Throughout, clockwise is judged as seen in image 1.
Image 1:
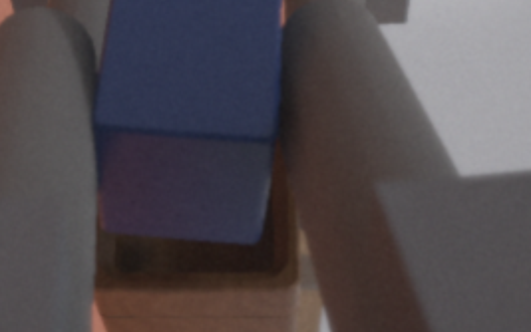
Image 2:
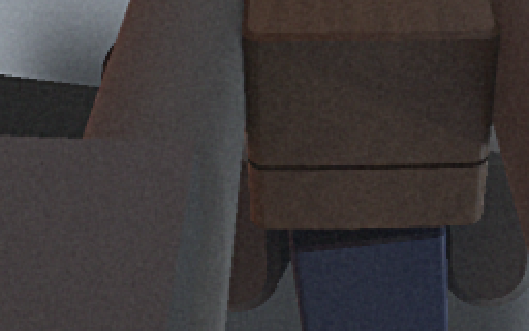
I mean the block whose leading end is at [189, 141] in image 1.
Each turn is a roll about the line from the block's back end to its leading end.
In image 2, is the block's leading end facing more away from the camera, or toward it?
Toward

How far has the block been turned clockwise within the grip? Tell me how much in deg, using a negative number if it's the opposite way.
8

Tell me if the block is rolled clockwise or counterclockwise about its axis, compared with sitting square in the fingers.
Clockwise
